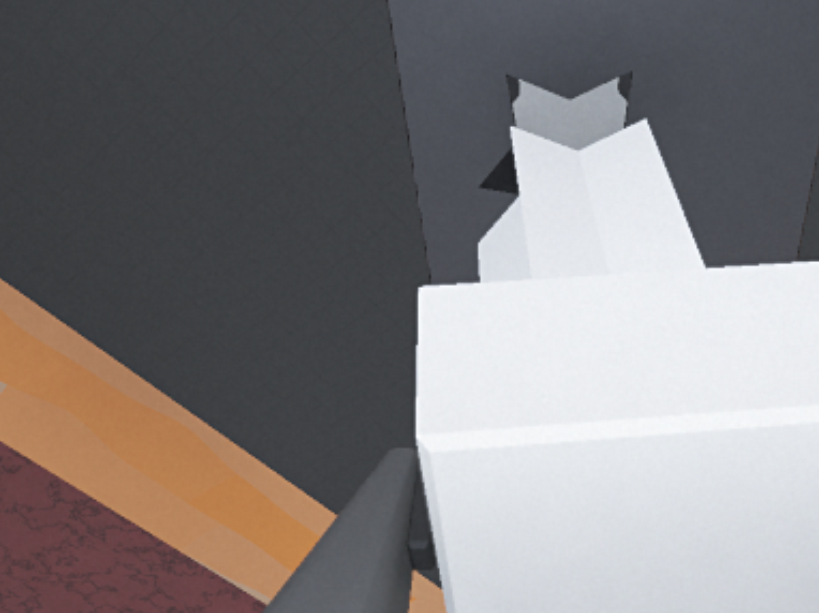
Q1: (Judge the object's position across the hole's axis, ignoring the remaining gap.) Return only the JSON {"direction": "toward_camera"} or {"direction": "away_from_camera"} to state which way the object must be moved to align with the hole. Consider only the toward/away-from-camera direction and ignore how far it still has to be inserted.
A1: {"direction": "away_from_camera"}
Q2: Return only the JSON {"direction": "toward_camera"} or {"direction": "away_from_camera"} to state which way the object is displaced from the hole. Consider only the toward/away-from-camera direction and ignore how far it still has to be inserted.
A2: {"direction": "toward_camera"}
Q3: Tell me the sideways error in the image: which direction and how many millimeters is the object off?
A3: Right, 0.8 mm
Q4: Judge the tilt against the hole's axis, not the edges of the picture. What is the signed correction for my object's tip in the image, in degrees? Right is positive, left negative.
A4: 5°
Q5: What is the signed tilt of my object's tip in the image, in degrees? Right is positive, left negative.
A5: -5°
